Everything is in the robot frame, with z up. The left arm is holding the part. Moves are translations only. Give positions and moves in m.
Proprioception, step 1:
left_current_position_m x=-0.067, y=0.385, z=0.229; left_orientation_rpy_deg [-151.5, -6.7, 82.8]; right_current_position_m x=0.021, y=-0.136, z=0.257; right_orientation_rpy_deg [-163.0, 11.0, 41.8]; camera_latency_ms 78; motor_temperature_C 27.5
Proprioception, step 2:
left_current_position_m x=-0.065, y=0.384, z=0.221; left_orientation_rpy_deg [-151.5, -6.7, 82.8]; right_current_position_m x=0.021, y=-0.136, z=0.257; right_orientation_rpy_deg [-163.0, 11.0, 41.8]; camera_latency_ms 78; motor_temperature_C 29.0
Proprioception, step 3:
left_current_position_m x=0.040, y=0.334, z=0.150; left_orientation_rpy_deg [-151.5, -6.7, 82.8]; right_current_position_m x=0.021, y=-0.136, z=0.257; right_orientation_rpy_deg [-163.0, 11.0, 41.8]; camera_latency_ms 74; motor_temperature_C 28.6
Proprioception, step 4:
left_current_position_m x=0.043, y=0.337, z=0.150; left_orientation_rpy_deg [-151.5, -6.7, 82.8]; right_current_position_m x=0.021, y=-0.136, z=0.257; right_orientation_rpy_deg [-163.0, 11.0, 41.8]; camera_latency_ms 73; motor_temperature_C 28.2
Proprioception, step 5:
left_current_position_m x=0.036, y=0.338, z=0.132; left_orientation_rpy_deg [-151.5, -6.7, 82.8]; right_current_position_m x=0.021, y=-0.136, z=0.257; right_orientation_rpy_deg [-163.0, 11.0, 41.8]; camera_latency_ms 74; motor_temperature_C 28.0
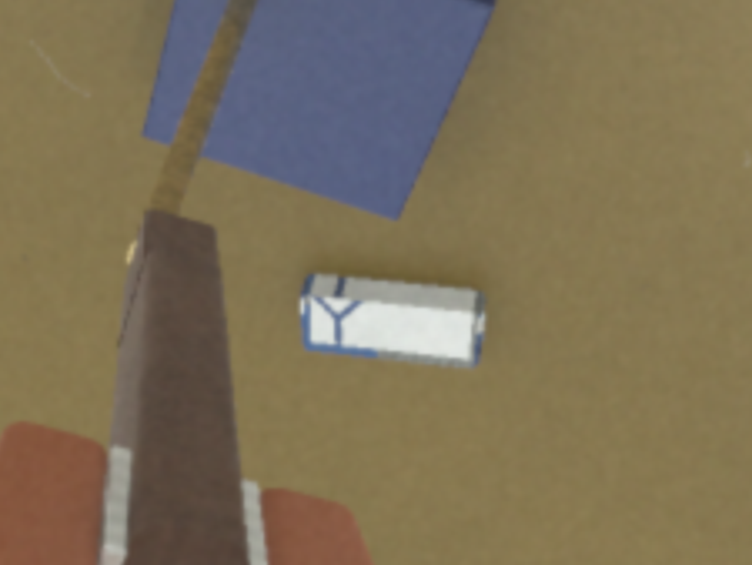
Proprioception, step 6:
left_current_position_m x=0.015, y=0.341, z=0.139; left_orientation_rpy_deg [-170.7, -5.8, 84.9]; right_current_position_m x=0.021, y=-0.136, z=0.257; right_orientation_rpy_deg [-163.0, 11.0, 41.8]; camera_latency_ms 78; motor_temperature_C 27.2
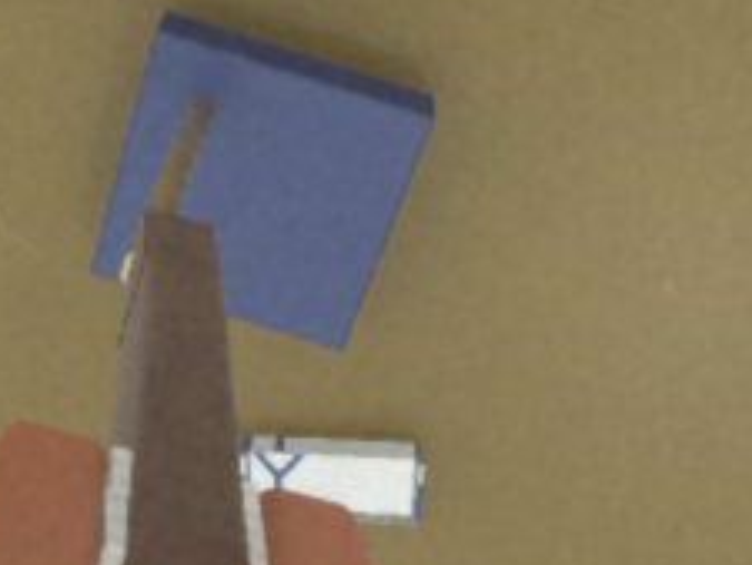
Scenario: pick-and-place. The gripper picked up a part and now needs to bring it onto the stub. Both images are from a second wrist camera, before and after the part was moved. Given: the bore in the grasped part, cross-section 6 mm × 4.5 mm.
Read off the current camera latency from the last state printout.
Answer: 78 ms

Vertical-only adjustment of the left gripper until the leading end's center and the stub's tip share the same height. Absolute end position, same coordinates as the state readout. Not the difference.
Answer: x=0.015, y=0.341, z=0.136

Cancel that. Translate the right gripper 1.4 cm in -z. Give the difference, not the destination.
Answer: x=0.000, y=0.000, z=-0.014
